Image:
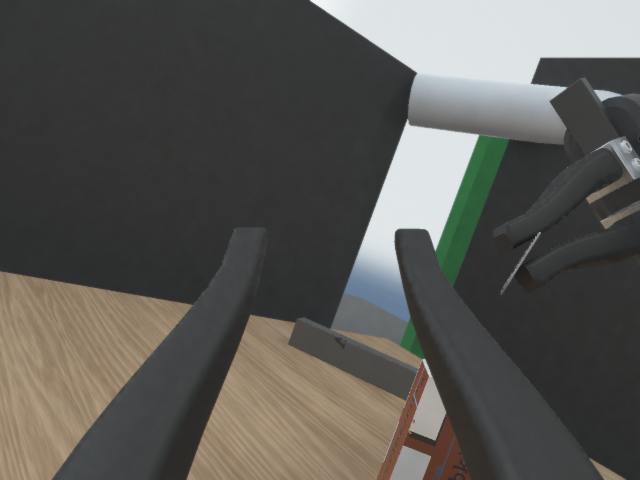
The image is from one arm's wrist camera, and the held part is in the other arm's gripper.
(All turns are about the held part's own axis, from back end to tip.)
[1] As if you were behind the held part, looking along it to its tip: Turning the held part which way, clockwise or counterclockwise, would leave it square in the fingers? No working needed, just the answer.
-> Counterclockwise

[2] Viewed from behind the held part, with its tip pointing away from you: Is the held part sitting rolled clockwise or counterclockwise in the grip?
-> Clockwise

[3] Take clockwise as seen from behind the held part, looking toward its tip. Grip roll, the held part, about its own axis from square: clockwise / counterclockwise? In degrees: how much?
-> Clockwise, 30°

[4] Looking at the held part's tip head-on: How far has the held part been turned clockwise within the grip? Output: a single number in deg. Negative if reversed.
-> -30
